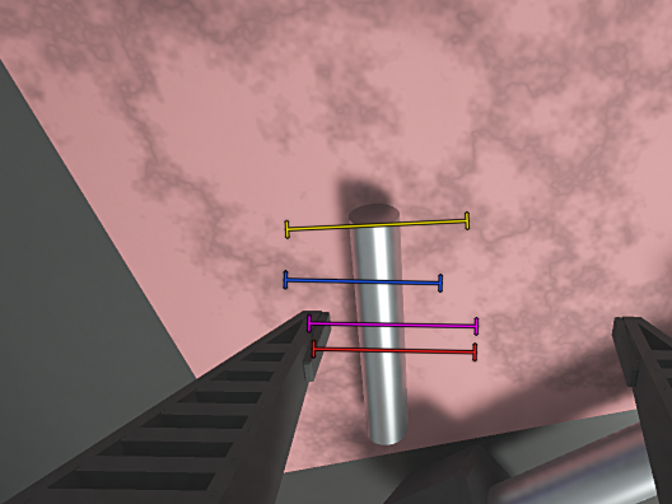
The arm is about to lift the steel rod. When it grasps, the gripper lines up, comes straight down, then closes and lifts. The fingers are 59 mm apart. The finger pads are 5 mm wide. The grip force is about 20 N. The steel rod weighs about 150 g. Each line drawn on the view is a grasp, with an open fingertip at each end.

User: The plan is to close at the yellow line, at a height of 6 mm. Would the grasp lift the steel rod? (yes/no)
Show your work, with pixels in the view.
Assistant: Open fingertips: [287, 229] and [467, 220]
Way in: clear.
The fingers overlap it by 10 mm from their tips.
Width at the pads: 16 mm
Once gripped, the pads press on it about 5° from head-on.
Weight: about 150 g
Center of mass: [381, 332], 42 mm horizontally from the middle of where it's gripped
The pads can hold that.
Answer: yes
